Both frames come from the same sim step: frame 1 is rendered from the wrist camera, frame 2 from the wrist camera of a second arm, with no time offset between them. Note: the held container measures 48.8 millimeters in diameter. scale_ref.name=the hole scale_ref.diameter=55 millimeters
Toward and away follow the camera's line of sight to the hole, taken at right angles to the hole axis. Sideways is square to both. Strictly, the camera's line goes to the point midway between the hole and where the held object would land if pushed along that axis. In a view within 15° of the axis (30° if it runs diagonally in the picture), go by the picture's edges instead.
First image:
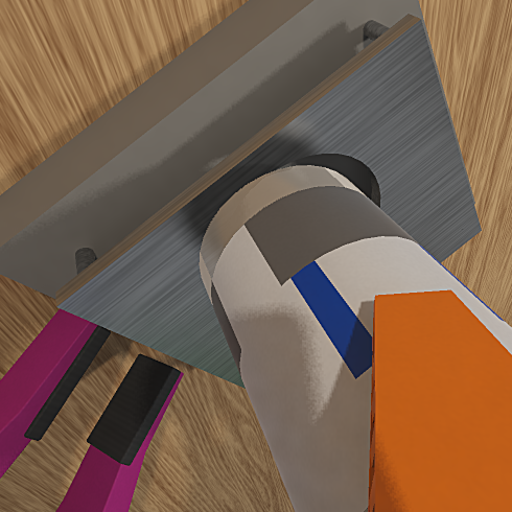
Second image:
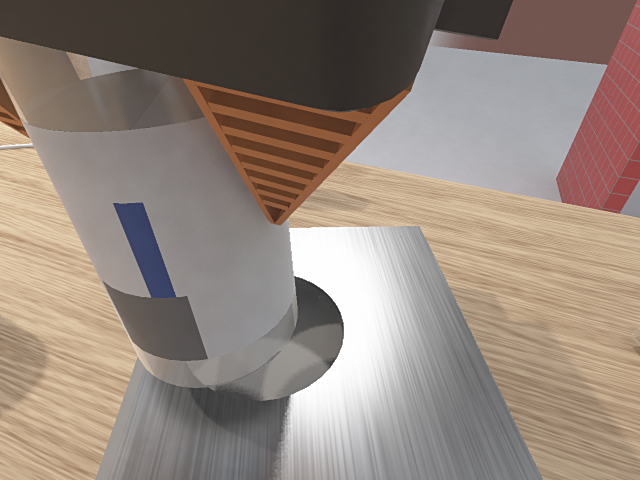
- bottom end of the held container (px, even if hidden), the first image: [285, 241]
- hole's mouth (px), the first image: [307, 230]
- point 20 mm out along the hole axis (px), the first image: [338, 272]
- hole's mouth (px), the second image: [265, 326]
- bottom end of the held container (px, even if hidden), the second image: [220, 322]
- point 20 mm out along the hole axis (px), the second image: [261, 284]
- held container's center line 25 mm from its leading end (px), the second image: [203, 259]
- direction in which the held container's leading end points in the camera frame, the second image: [0.04, 0.81, 0.59]
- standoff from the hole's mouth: 0.010 m
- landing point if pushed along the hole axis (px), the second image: [224, 342]
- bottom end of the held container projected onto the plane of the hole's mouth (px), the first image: [271, 220]

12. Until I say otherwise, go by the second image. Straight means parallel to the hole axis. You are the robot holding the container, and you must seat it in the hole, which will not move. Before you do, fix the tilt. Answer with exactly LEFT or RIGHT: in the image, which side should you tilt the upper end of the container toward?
RIGHT

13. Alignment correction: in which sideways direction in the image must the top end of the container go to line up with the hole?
Right

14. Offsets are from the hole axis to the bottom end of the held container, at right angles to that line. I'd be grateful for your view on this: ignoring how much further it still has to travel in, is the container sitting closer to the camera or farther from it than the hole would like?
closer

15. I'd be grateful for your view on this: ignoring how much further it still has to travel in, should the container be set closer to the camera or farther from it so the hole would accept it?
farther
